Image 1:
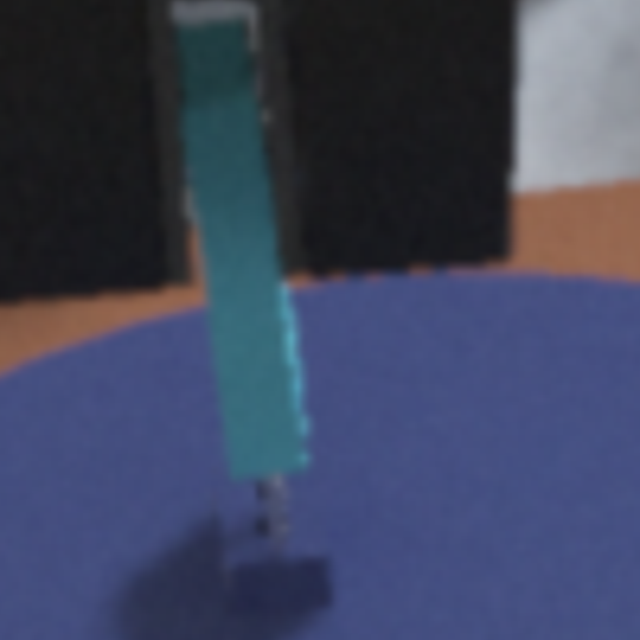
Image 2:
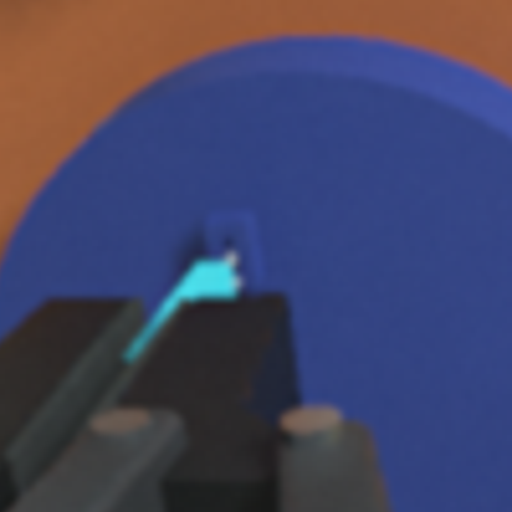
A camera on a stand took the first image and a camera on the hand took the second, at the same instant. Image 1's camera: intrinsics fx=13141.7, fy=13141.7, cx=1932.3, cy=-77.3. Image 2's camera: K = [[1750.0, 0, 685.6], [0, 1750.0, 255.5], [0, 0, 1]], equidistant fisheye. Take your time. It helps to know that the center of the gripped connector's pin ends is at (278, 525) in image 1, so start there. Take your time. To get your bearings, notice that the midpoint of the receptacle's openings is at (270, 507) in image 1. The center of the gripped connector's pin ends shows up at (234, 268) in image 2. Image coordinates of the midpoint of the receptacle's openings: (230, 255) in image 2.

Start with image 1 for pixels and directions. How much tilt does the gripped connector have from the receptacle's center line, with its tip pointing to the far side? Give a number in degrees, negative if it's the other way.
-1.3
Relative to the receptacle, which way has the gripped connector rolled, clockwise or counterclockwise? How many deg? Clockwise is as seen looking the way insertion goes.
Hard to tell from this view: somewhere between 24.0° clockwise and 7.0° counterclockwise. A closer look or another angle would help.
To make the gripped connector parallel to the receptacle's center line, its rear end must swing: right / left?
Right
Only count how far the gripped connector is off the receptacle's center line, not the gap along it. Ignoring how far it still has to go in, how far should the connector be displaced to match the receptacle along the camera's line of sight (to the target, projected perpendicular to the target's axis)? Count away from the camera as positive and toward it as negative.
+1.5 mm
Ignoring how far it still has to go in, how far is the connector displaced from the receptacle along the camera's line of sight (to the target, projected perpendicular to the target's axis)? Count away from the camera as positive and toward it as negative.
-1.5 mm
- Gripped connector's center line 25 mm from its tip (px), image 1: (223, 125)
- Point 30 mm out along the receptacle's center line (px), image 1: (234, 32)
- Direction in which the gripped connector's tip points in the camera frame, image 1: [0.02, 0.77, 0.64]
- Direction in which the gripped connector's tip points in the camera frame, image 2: [0.05, -0.37, 0.93]
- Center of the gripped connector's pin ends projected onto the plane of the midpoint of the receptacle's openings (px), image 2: (234, 268)
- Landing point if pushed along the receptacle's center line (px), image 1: (278, 528)
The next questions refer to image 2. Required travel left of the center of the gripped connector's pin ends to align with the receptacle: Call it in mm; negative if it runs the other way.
0.4
